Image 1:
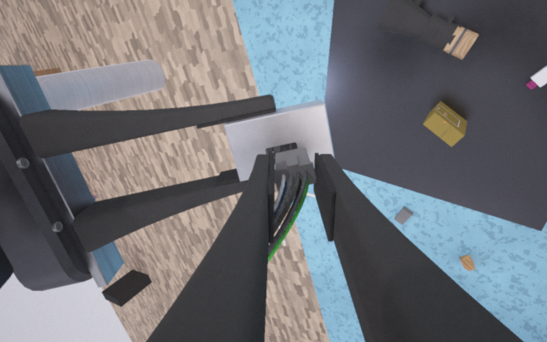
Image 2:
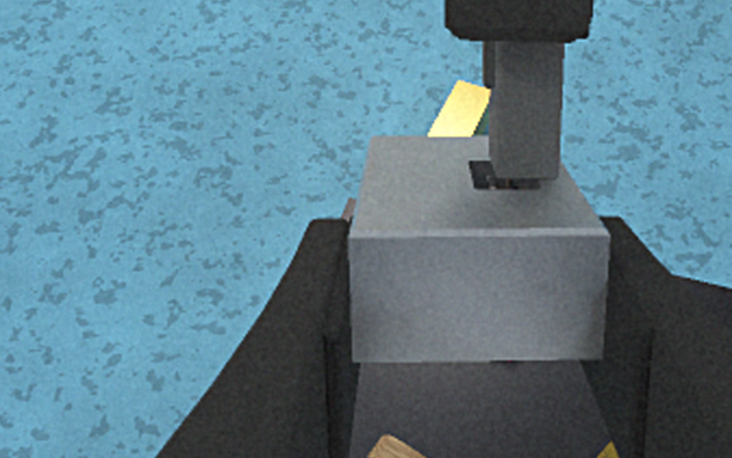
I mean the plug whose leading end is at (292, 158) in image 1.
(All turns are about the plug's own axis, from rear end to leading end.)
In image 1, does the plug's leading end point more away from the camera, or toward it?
Away
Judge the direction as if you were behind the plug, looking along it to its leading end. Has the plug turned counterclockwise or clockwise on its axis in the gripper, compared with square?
Counterclockwise
